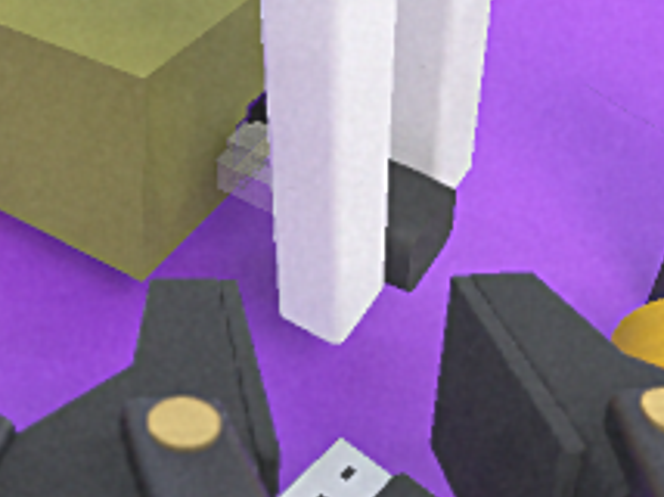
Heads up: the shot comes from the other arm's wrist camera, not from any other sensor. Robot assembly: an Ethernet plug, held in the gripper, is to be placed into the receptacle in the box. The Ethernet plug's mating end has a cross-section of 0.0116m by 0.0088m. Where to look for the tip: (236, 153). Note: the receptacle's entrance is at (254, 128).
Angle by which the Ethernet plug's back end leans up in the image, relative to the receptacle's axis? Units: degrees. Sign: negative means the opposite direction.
-2

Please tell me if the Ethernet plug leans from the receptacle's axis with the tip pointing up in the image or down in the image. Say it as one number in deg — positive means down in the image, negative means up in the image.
-2

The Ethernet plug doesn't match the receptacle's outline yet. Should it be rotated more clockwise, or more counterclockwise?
It should be rotated more clockwise.

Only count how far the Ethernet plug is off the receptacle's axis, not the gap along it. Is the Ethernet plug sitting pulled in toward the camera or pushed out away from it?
Pulled in toward the camera, 8 mm.

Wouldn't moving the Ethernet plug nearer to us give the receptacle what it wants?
No

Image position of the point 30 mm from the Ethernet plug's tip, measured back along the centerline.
(399, 226)

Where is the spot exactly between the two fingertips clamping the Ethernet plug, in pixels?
(380, 238)

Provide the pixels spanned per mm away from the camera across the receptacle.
2.1

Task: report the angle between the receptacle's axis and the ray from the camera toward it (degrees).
68°

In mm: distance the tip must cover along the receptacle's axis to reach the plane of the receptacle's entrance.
2 mm

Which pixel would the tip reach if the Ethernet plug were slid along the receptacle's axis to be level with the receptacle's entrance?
(227, 149)
